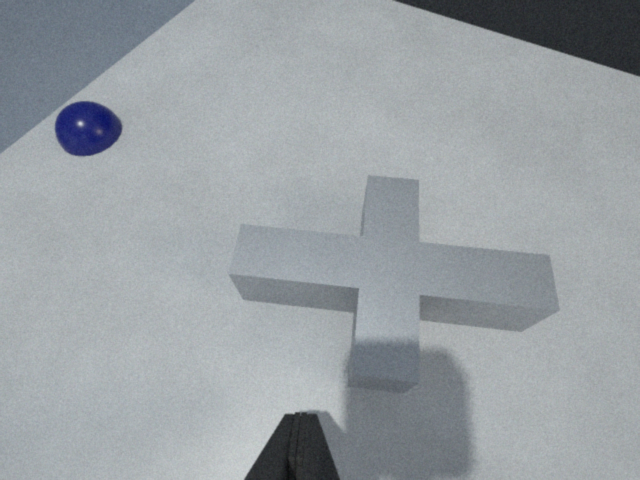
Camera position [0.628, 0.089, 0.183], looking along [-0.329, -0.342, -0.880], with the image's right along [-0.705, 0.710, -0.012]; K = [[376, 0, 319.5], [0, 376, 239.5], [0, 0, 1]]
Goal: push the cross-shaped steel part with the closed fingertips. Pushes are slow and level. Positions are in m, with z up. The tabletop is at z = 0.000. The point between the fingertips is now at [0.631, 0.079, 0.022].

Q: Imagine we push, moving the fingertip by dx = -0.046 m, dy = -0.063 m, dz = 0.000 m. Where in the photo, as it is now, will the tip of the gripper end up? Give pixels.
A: [278, 249]

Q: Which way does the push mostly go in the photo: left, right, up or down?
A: up

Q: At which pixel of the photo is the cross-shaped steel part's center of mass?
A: [384, 279]

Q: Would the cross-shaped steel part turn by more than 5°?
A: Yes.
